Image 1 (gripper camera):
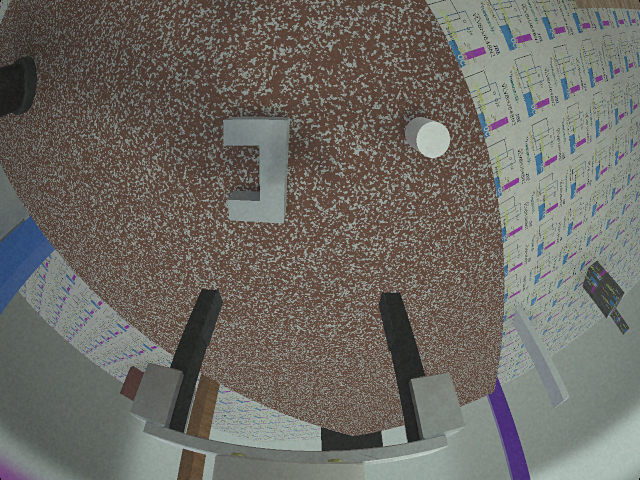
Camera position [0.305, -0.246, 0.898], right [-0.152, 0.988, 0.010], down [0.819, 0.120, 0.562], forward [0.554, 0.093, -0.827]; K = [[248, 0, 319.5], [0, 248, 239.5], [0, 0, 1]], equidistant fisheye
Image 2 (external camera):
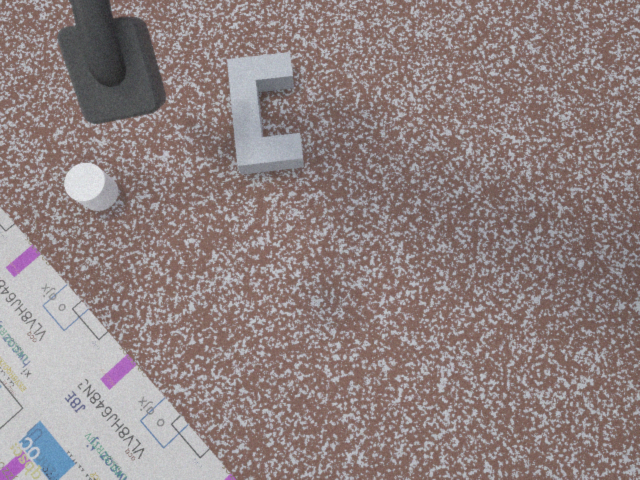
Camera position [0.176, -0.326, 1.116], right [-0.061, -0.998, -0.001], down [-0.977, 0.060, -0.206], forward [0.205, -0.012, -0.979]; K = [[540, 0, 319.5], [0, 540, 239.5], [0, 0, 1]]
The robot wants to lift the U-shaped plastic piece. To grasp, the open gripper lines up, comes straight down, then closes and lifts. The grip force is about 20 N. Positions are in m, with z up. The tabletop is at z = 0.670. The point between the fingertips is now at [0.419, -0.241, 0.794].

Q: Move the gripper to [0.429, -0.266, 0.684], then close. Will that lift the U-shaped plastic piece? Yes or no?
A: No

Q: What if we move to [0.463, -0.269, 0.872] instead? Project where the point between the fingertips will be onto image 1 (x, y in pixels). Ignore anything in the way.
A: [239, 433]

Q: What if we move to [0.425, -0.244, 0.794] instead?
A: [293, 303]

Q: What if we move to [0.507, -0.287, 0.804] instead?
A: [236, 365]

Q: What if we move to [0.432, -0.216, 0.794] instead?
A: [334, 314]

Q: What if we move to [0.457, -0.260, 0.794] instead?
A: [267, 329]

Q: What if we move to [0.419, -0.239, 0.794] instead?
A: [301, 299]

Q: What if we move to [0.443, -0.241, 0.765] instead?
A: [298, 291]
